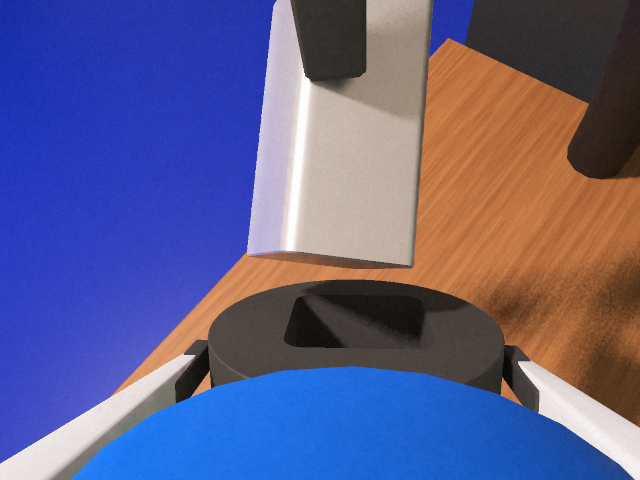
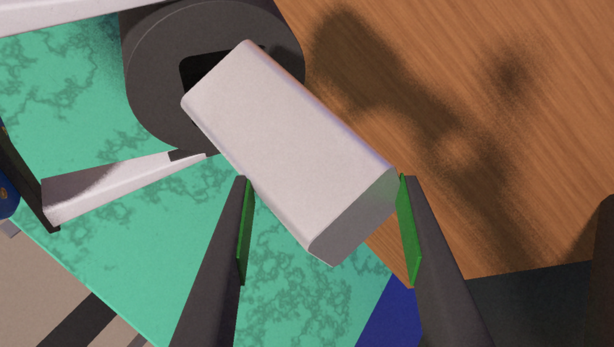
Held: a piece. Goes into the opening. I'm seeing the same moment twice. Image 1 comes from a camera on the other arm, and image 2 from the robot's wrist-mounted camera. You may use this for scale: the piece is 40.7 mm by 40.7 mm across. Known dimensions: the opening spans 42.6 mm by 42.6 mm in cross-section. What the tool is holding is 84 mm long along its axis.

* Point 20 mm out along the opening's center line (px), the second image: (238, 113)
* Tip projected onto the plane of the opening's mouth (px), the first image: (326, 318)
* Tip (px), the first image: (325, 261)
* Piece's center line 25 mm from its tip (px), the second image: (266, 126)
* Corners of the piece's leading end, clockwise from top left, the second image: (176, 102), (247, 35), (282, 86), (223, 142)
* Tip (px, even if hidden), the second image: (234, 93)

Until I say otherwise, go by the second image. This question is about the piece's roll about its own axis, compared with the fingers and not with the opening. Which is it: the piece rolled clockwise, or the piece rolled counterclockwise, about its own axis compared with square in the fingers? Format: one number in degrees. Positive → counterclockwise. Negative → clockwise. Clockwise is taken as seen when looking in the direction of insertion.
22

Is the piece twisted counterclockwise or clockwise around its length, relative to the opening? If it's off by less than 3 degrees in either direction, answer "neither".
Counterclockwise
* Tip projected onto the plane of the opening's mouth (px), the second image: (226, 71)
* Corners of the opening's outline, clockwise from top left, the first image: (297, 294), (419, 295), (439, 349), (280, 346)
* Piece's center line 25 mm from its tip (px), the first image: (333, 181)
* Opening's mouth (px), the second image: (229, 88)

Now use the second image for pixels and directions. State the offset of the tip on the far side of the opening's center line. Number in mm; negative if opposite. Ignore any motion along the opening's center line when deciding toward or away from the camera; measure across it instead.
-10
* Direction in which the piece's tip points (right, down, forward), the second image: [-0.62, -0.64, 0.45]
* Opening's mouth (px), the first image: (358, 318)

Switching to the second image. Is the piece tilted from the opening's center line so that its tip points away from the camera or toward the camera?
Toward

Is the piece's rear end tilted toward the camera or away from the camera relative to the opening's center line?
Away

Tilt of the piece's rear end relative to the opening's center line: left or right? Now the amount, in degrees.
19 degrees right

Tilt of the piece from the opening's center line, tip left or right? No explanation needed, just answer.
Left
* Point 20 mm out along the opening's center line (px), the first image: (358, 256)

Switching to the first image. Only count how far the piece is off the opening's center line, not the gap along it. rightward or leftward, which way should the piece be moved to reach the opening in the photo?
rightward

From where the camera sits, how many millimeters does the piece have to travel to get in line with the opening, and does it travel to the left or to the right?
10 mm, to the right
